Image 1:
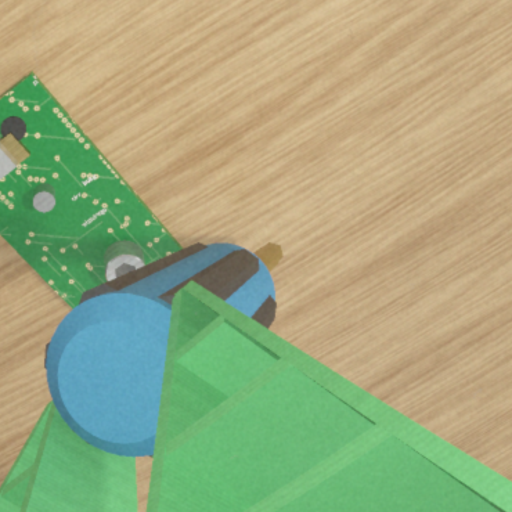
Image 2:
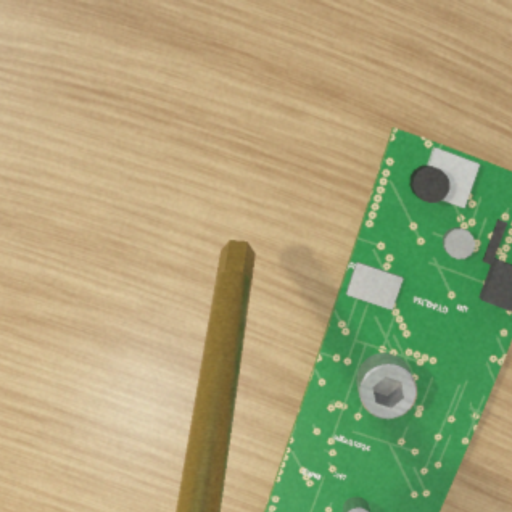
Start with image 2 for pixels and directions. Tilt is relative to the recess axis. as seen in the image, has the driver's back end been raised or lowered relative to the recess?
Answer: it's been lowered.

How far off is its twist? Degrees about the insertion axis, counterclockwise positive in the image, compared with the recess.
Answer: +12

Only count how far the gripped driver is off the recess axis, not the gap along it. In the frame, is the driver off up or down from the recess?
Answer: up

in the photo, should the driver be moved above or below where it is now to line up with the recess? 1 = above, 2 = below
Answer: 2

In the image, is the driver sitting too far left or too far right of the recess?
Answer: Left

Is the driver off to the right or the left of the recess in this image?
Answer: The left

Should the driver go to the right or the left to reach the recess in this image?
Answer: The right

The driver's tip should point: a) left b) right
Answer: a
